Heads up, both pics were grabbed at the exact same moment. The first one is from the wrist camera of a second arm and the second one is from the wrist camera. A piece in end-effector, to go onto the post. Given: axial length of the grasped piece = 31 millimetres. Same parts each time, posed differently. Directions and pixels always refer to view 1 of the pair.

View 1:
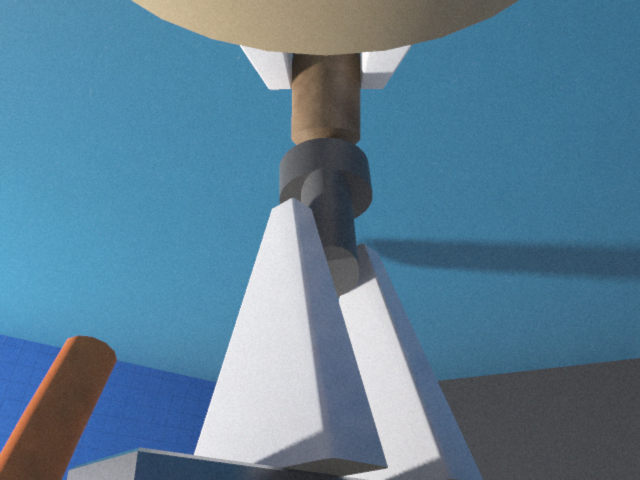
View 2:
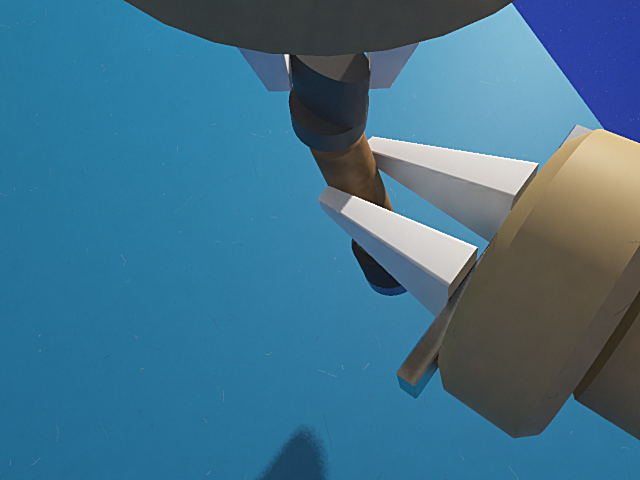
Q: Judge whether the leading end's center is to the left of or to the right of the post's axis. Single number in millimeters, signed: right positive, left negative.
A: -0.5
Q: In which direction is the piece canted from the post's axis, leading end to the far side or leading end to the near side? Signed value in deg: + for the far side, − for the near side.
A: +26
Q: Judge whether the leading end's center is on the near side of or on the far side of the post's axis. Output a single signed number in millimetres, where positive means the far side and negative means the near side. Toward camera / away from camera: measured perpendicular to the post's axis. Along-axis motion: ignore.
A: -0.2
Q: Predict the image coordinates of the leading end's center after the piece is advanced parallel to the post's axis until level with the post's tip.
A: (324,146)

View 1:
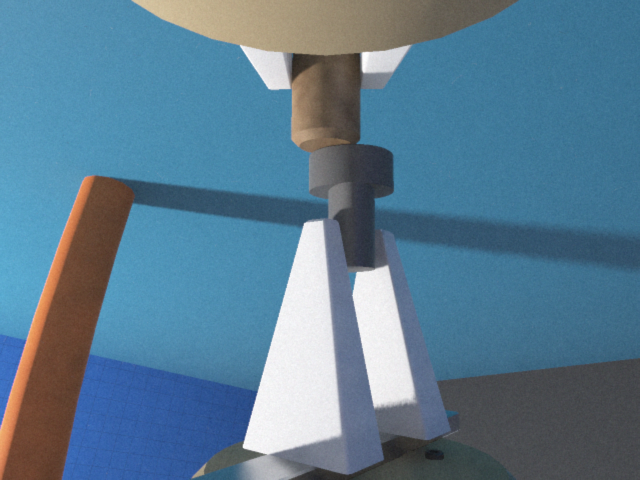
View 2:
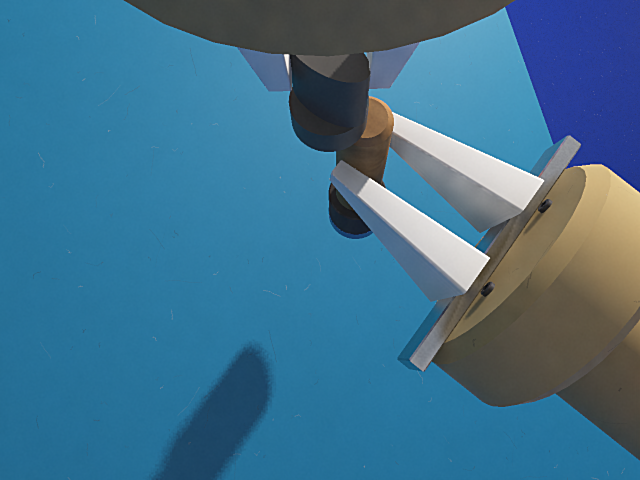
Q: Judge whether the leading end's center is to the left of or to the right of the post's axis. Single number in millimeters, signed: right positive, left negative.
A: +6.7
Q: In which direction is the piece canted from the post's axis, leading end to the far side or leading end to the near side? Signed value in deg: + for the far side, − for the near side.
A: 0
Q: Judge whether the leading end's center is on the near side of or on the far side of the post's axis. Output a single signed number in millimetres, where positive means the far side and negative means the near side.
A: +8.8
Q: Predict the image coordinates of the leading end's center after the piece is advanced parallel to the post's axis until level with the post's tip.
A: (351,155)

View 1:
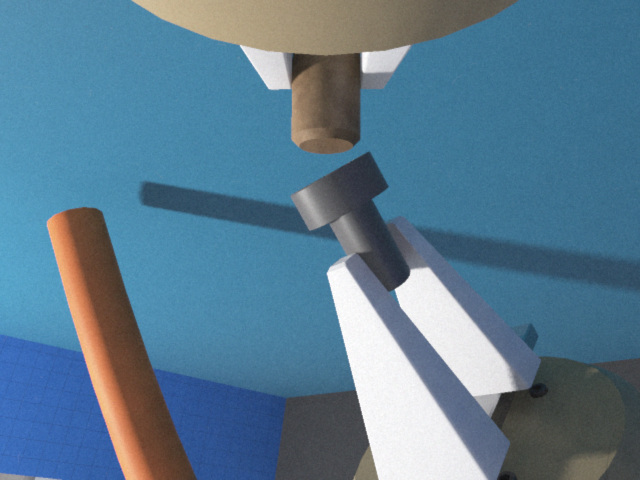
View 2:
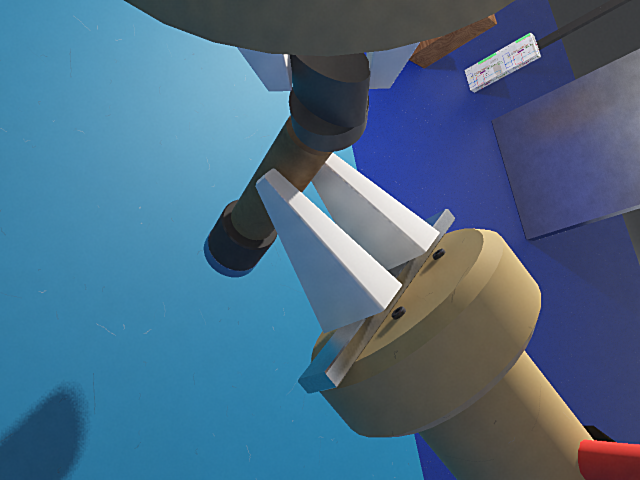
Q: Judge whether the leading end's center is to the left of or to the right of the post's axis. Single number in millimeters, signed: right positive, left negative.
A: +0.9
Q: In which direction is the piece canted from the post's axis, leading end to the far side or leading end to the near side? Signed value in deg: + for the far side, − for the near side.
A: -14
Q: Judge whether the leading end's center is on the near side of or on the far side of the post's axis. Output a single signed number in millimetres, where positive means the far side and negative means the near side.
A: -2.0
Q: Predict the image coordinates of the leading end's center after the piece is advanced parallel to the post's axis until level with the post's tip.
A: (329,143)

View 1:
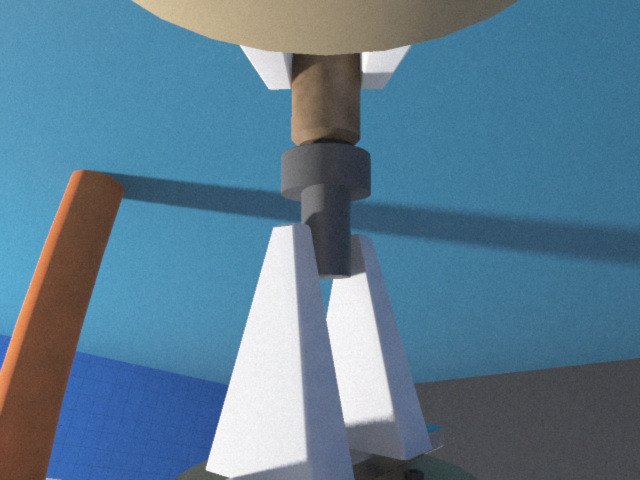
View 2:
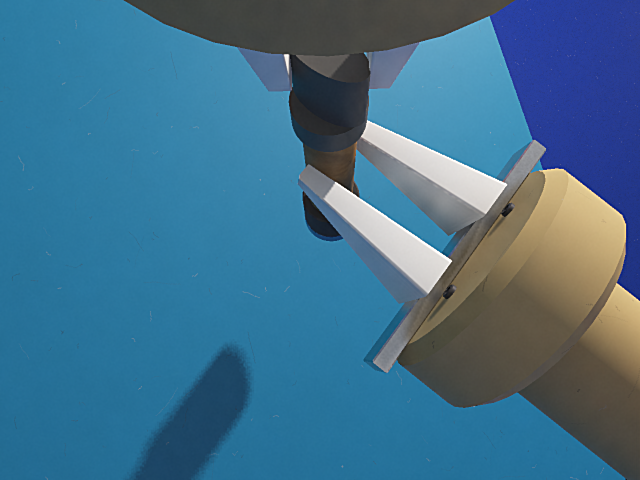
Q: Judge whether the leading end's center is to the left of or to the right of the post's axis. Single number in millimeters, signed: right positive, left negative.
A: 0.0
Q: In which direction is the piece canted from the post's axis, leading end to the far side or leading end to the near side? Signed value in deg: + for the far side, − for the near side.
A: 0
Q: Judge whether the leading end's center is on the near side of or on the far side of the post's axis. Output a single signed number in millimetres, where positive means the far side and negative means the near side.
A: 0.0
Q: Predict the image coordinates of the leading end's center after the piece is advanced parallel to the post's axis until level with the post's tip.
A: (326,146)
